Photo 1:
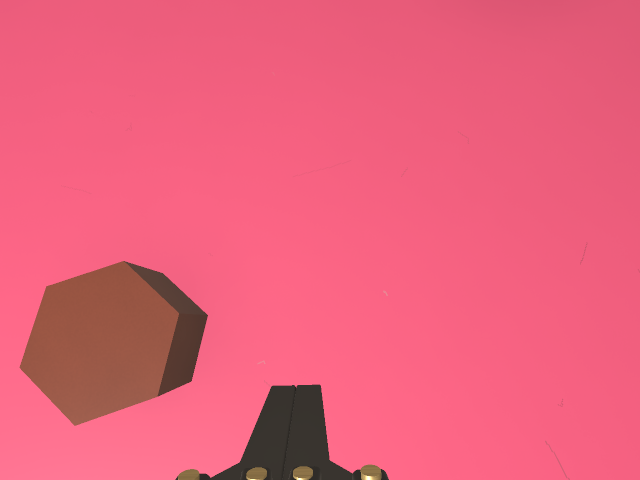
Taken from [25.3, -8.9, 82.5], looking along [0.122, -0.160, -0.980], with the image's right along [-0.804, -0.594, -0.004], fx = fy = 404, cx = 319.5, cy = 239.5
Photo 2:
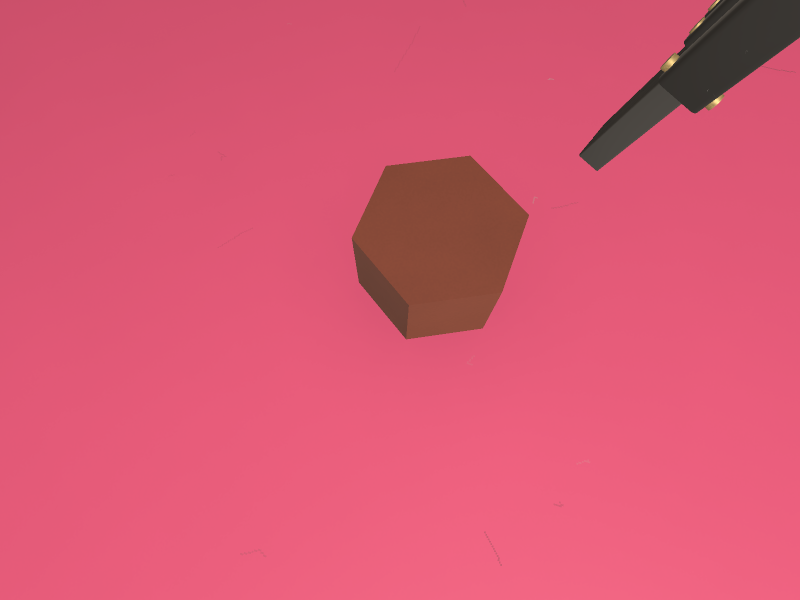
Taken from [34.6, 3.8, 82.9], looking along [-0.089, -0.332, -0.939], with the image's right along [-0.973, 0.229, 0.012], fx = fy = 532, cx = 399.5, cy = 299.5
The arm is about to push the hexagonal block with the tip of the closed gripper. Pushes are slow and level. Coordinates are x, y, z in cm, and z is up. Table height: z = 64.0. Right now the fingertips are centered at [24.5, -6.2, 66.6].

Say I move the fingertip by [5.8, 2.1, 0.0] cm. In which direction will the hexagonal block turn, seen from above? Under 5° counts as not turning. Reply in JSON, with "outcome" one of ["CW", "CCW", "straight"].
{"outcome": "straight"}
